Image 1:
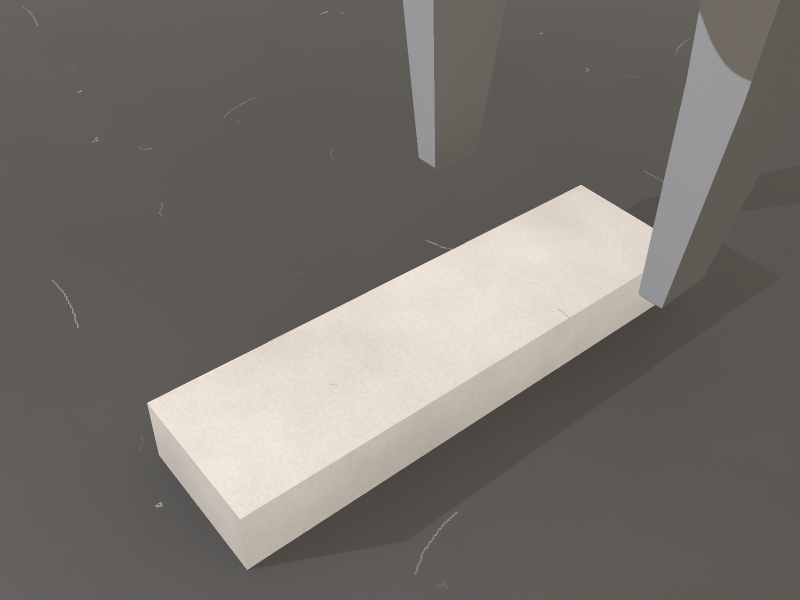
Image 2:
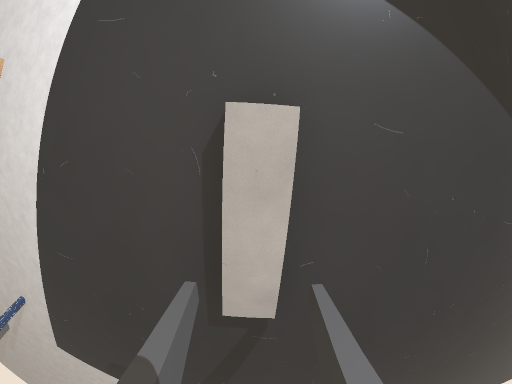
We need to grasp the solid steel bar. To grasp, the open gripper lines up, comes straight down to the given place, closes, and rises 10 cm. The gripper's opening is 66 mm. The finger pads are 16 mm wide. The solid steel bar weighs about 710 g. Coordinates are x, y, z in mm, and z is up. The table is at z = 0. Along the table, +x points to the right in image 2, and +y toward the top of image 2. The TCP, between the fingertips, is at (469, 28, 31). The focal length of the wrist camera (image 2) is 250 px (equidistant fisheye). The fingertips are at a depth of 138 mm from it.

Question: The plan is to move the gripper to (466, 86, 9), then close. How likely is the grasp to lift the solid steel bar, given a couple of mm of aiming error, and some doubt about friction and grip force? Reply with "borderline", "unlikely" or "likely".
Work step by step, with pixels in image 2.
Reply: Open fingertips: (190, 186) and (306, 188)
Their height above the table: 9 mm
Way in: clear.
The fingers overlap it by 8 mm from their tips.
Width at the pads: 36 mm
Once gripped, the pads press on it head-on.
Weight: about 710 g
Center of mass: (254, 225), 23 mm horizontally from the middle of where it's gripped
The pads can hold that.
Answer: likely

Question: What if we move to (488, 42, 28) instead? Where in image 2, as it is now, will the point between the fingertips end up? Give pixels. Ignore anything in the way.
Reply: (287, 272)

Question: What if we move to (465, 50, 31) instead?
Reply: (245, 264)

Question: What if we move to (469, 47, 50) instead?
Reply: (252, 291)

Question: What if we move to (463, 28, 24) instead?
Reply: (244, 285)

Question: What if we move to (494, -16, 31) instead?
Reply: (290, 338)

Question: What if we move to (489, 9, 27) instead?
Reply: (284, 311)

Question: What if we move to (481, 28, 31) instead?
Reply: (273, 293)
